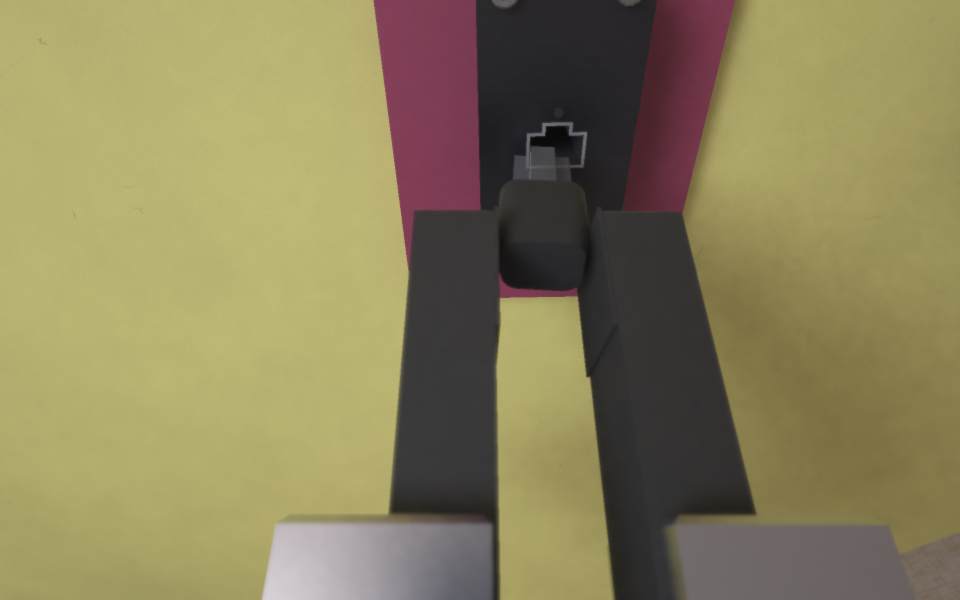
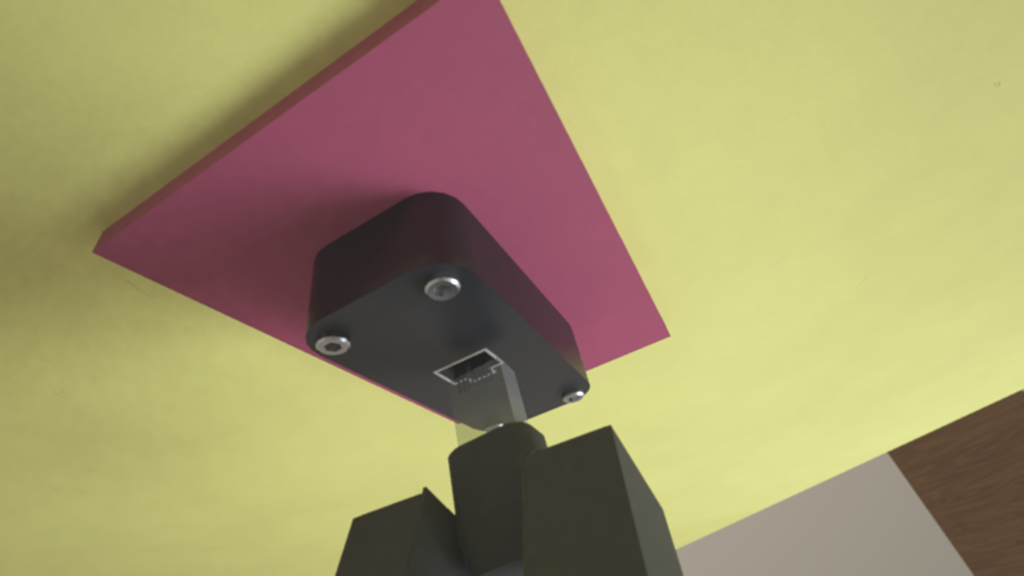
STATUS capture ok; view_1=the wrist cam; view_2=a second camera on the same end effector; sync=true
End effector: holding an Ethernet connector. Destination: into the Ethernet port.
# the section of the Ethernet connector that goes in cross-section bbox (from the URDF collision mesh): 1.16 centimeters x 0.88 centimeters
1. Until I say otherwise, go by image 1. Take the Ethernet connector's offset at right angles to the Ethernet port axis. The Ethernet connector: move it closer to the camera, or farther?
Closer
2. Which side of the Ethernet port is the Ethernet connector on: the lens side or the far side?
the far side
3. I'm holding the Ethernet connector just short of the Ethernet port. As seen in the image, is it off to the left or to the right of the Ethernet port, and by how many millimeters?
To the left, 4 mm
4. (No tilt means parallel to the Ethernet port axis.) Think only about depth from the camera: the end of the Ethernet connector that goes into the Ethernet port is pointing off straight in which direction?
Toward the camera
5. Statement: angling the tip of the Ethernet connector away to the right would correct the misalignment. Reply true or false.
false
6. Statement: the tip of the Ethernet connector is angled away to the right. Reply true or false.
true
